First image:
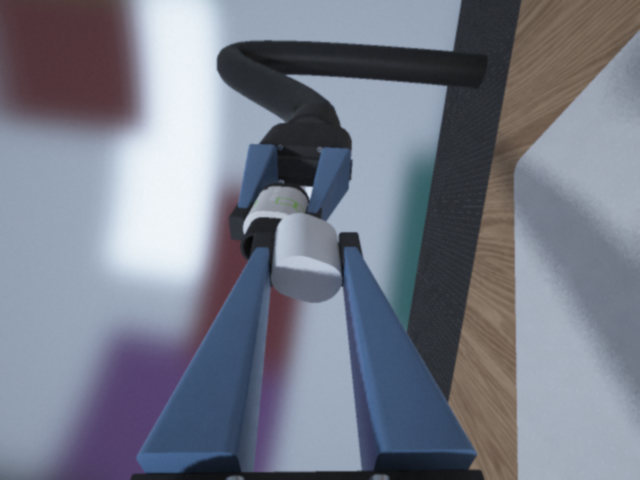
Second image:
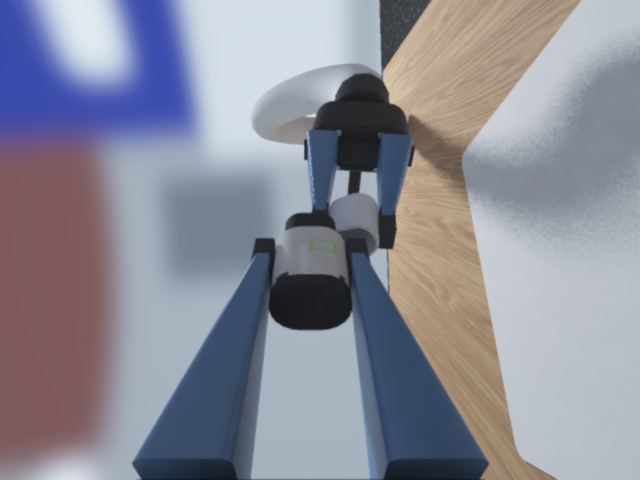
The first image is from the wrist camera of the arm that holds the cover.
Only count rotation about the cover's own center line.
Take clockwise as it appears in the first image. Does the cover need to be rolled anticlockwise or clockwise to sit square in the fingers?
Anticlockwise
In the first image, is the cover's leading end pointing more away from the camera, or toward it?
Away
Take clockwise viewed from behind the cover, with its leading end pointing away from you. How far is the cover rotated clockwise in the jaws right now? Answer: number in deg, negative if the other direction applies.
25
